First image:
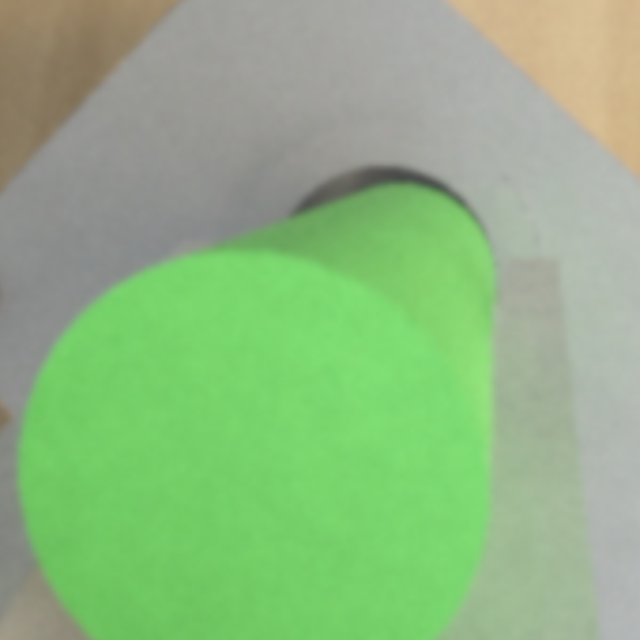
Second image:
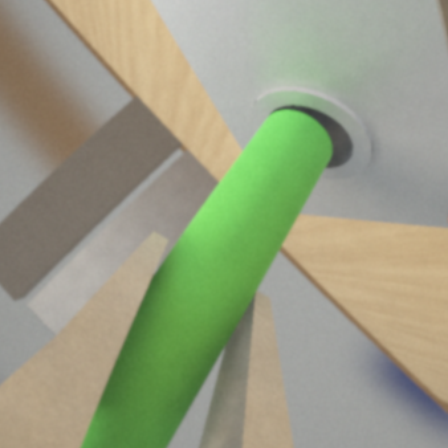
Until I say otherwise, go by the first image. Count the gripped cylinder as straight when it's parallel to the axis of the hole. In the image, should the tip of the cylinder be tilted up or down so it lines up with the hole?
down

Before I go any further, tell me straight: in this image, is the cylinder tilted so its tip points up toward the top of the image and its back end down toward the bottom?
Yes

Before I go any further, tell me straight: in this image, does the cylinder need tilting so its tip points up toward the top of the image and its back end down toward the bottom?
No

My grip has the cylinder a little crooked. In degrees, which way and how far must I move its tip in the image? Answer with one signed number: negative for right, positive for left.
-6.5°

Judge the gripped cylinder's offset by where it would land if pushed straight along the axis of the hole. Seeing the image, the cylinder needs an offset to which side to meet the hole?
The left
